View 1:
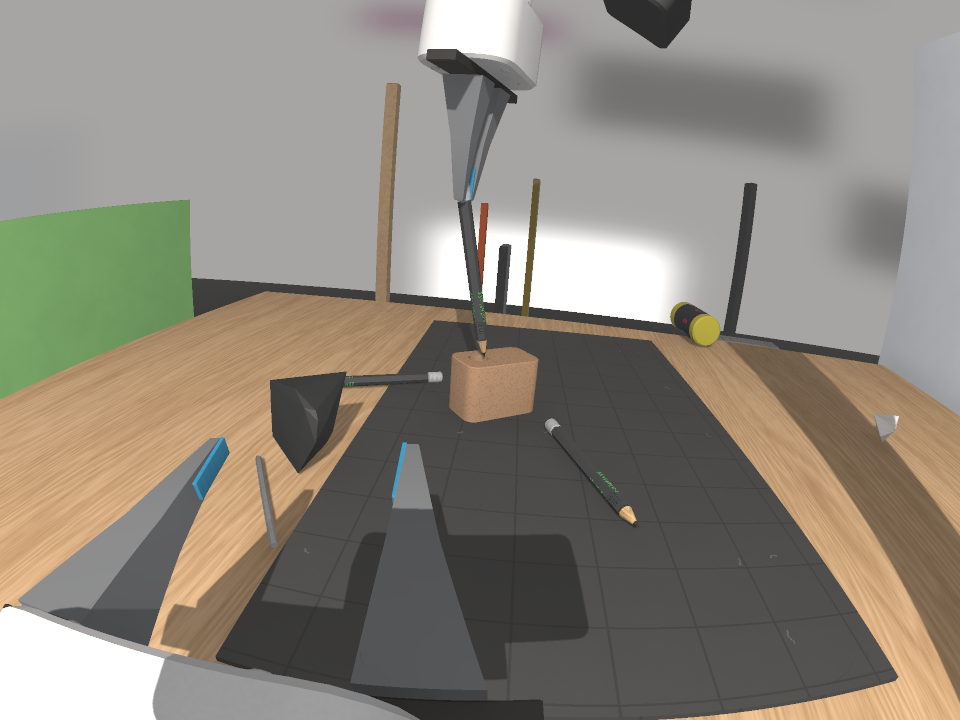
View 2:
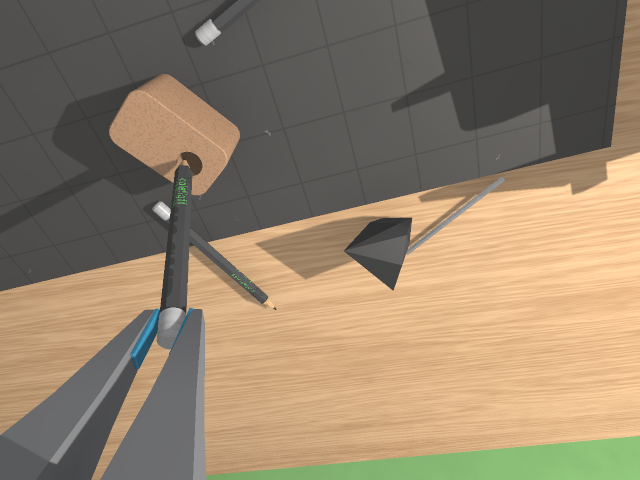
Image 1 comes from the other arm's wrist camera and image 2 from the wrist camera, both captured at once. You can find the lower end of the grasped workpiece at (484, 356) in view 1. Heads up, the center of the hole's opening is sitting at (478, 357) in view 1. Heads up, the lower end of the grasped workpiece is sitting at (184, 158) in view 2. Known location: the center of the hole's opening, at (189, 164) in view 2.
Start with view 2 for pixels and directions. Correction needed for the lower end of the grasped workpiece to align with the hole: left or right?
right

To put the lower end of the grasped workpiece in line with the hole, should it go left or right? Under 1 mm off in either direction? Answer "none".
right

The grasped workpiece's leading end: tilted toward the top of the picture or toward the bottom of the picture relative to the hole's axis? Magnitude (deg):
7 deg up

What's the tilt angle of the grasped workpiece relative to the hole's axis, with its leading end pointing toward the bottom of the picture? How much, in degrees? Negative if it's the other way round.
-7

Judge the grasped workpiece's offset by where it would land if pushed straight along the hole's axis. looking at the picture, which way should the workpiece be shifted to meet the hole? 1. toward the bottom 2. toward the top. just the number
1

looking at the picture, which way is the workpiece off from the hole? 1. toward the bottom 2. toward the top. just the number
2
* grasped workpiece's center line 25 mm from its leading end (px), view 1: (479, 320)
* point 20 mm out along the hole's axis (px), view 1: (480, 327)
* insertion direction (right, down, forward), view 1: [-0.07, 0.95, 0.31]
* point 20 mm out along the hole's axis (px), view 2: (177, 180)
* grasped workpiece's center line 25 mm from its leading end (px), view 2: (182, 185)
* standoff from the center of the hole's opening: 0.13 cm
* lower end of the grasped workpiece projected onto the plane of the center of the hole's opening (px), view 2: (185, 158)
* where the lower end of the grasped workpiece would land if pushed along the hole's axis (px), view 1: (484, 358)

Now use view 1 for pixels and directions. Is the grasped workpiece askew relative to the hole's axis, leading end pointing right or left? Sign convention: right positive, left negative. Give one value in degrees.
10

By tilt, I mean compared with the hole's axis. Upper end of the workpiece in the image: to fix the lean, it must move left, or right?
right
